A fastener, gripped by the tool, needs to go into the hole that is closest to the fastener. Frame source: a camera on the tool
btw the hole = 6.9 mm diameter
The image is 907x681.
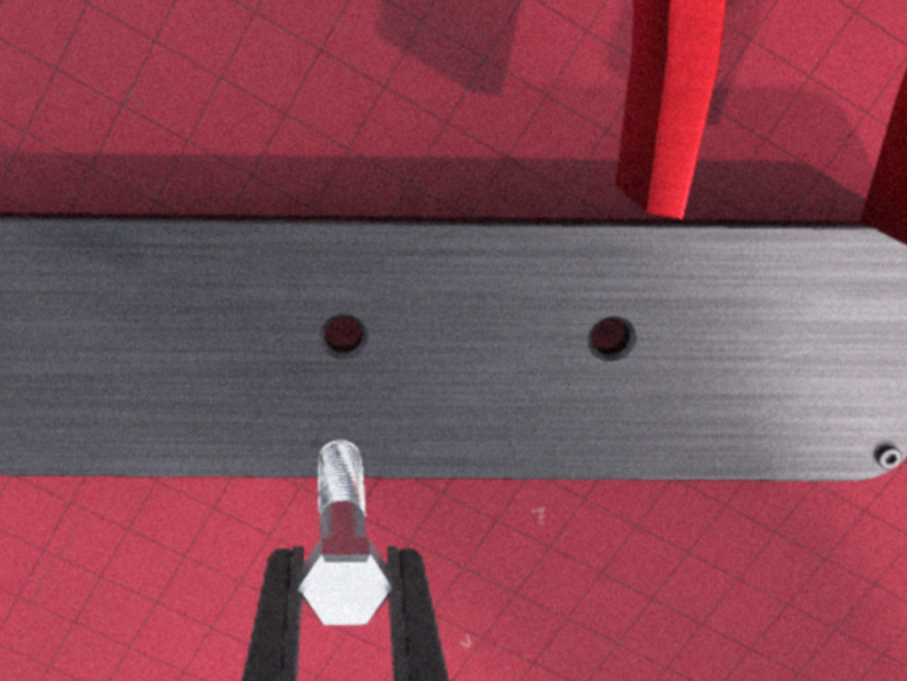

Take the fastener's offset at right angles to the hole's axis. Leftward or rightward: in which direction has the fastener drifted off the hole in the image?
Leftward
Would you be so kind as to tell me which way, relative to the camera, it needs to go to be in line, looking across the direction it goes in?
Toward the camera
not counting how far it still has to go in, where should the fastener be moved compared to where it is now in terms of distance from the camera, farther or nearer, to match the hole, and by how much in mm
nearer, 1 mm
